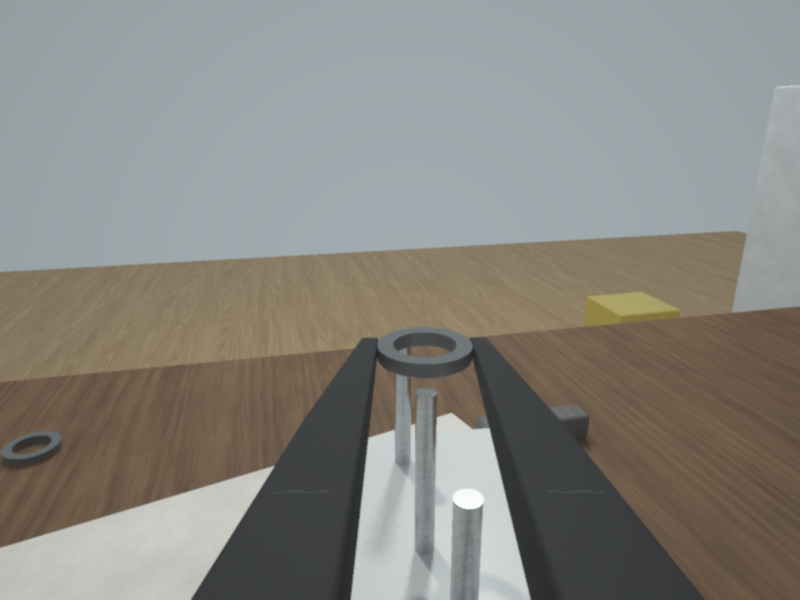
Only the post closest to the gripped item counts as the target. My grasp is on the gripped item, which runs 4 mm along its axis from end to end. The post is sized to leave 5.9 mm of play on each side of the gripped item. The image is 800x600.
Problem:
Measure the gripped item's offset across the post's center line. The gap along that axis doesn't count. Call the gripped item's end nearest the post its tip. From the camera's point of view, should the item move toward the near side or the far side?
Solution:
Toward the near side.
